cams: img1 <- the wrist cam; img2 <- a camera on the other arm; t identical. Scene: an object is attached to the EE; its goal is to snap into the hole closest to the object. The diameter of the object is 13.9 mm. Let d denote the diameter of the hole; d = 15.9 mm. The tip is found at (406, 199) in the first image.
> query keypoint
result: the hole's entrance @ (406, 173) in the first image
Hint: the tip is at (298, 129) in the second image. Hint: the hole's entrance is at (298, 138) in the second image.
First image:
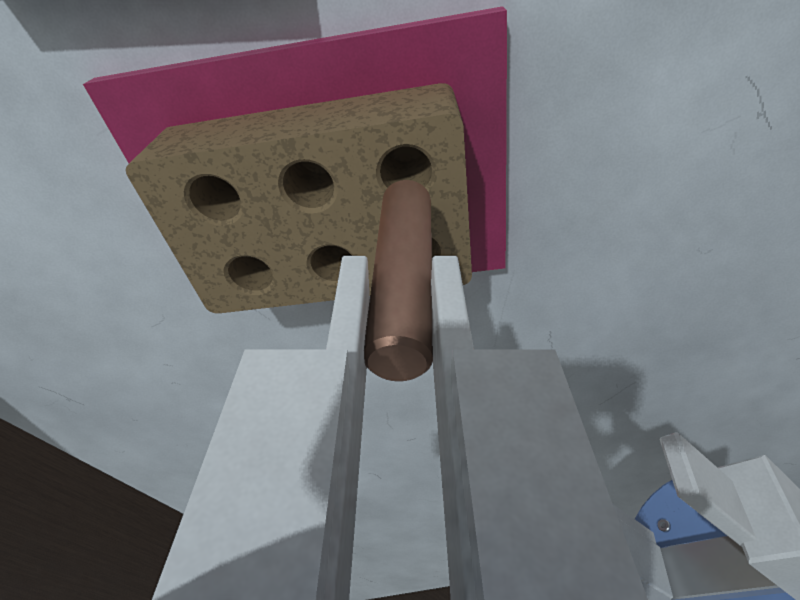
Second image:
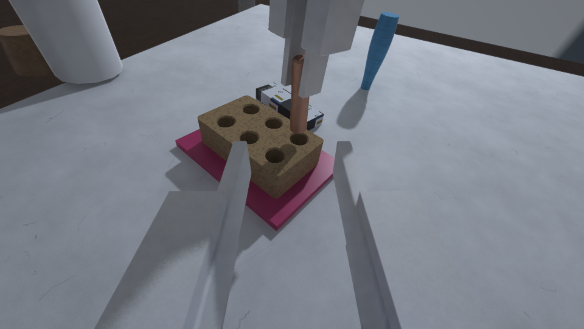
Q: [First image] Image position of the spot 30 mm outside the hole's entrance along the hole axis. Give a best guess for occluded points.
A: (407, 226)
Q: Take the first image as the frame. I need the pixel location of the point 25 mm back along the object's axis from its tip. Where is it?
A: (403, 253)
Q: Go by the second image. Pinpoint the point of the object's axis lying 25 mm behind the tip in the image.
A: (299, 103)
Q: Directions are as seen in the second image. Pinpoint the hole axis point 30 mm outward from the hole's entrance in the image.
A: (303, 109)
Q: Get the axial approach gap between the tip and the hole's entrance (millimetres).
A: 11
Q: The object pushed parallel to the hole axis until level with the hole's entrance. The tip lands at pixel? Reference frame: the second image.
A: (296, 139)
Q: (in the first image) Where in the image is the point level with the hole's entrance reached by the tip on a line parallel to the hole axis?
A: (406, 182)
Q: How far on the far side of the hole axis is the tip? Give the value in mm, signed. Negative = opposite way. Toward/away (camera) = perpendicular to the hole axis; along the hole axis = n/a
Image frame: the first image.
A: 3
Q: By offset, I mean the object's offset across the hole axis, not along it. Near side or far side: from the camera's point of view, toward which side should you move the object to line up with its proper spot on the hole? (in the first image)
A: Near side
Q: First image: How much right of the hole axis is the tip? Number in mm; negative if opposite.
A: 0
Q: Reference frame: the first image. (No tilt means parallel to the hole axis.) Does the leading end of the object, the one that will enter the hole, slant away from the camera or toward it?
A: toward
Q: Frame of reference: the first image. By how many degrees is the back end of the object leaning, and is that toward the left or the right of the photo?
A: 3°, toward the left.
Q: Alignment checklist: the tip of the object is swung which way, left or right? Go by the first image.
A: right
